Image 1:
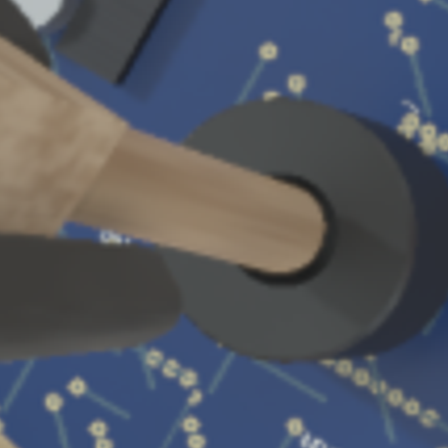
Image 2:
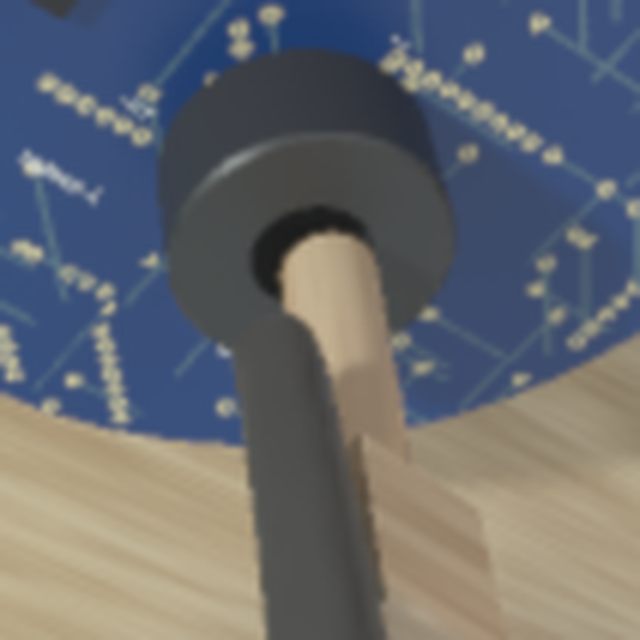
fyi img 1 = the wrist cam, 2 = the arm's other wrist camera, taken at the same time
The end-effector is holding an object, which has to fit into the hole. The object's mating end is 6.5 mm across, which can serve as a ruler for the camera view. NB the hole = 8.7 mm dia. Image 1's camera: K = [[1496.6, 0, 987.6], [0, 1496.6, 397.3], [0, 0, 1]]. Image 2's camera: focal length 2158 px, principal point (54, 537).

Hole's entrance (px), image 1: (281, 230)
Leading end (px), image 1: (281, 228)
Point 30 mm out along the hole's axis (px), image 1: (28, 200)
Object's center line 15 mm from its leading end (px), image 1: (157, 191)
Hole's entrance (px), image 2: (312, 257)
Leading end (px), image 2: (329, 274)
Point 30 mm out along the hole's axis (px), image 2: (375, 565)
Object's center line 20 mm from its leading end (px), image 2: (355, 446)
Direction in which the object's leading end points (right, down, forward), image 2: [0.02, -0.62, 0.78]
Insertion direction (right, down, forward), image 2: [-0.04, -0.70, 0.71]
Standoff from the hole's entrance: 2.0 mm
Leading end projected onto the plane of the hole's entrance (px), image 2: (325, 257)
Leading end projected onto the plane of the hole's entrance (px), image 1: (293, 230)

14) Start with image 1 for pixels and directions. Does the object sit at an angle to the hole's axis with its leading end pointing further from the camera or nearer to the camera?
Nearer

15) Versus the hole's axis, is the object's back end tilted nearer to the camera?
No

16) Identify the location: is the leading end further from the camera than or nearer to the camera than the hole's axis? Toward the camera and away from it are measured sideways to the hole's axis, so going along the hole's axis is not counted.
Nearer

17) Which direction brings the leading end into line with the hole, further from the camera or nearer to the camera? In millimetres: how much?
0.9 mm further

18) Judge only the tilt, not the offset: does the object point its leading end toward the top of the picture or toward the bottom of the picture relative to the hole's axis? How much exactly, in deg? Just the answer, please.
6° down
